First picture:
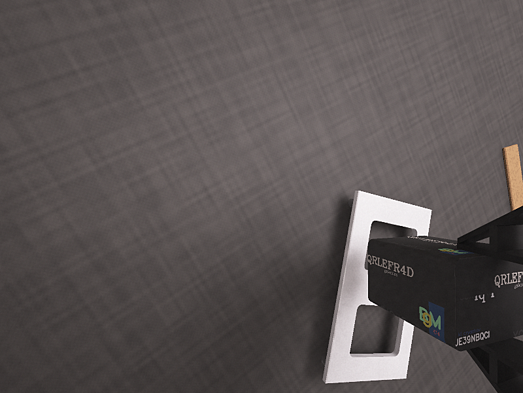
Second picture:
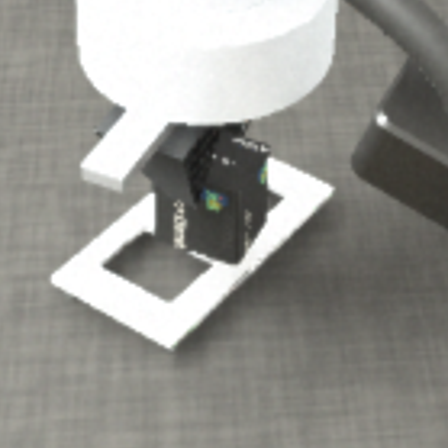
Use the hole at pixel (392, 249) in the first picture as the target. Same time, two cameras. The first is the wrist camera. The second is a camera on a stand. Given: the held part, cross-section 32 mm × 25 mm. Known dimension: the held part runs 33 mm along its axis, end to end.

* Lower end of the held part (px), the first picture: [399, 267]
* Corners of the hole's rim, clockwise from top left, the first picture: [372, 219], [418, 229], [410, 276], [363, 270]
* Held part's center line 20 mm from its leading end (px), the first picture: [449, 283]
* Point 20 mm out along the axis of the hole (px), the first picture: [429, 258]
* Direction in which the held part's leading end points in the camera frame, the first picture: [-0.30, 0.01, 0.96]
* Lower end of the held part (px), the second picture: [210, 228]
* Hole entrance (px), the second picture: [157, 263]
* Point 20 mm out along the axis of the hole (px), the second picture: [155, 219]
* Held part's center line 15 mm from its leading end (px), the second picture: [210, 195]
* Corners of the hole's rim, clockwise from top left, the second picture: [95, 265], [145, 223], [218, 261], [170, 306]
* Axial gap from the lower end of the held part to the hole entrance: 22.0 mm
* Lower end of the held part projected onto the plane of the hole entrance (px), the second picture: [211, 277]
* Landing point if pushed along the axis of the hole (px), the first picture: [361, 254]
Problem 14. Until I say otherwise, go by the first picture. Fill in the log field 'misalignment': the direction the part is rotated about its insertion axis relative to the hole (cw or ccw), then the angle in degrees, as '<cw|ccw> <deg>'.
ccw 12
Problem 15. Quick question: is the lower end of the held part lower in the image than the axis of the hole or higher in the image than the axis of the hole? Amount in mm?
7.2 mm lower
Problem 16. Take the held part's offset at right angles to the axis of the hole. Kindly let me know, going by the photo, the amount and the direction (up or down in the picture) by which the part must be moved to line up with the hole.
Up, 7.2 mm
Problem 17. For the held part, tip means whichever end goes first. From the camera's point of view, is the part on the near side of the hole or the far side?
The near side.
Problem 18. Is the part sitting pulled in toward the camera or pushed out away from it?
Pulled in toward the camera, 18.9 mm.
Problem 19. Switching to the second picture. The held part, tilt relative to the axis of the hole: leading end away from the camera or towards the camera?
Away
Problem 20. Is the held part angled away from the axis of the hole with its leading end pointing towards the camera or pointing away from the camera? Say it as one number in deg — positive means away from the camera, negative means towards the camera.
+2
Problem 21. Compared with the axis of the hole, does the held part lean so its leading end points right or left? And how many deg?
2 degrees left
